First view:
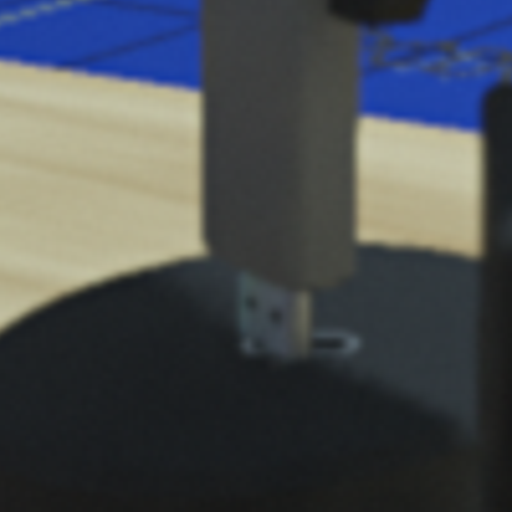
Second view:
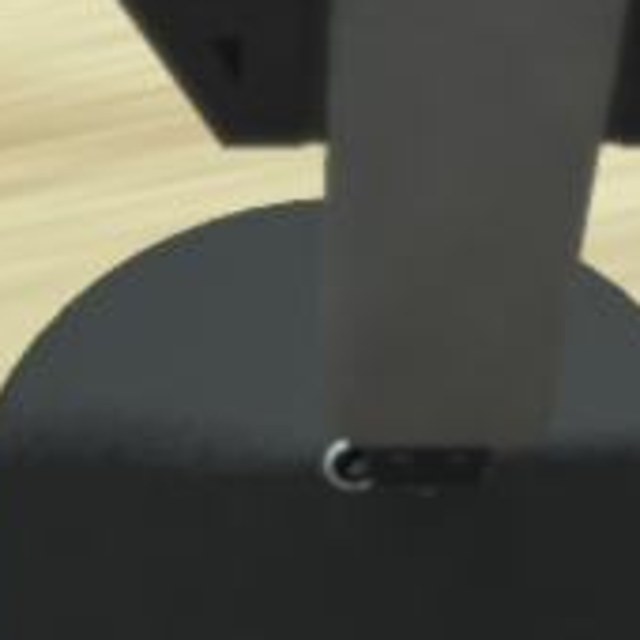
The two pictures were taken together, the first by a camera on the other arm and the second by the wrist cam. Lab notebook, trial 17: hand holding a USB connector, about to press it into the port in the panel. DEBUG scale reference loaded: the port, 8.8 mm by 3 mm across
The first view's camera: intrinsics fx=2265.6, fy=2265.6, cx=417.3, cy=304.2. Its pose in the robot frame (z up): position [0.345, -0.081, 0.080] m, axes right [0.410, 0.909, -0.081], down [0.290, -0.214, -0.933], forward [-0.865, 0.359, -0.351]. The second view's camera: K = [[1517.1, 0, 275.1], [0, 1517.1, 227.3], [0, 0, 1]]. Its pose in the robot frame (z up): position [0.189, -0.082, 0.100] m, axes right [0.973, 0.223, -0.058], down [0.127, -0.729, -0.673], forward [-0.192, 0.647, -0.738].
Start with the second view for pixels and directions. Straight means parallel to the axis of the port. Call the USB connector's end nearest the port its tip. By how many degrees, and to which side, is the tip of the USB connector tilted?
3° to the left
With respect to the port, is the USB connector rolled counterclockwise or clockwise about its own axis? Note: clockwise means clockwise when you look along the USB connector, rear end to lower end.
clockwise
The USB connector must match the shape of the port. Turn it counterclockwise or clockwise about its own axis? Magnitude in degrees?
counterclockwise, 37°
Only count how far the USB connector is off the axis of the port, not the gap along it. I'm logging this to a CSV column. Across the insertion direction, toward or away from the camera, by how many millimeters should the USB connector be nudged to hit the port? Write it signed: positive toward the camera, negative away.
-3.7
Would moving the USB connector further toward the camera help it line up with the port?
No
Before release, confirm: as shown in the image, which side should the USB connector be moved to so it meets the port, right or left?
Left
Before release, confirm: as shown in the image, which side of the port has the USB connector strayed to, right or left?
Right
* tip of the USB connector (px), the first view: (276, 344)
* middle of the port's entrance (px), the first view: (300, 344)
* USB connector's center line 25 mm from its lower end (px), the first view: (279, 45)
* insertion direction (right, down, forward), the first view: [0.08, 0.93, 0.35]
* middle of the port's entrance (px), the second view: (385, 442)
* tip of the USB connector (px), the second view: (425, 473)
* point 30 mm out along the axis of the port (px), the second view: (383, 135)
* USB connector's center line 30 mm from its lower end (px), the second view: (461, 122)
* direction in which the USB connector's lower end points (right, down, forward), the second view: [0.00, 0.74, 0.67]
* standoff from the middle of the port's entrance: 1.8 mm
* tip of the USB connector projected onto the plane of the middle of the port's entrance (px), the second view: (424, 488)
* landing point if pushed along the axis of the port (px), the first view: (278, 365)
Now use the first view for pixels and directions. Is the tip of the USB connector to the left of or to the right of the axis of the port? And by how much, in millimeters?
left, 2.0 mm
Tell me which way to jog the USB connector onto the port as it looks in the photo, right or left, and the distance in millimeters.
Right, 2.0 millimeters
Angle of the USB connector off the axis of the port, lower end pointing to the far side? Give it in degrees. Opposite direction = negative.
0
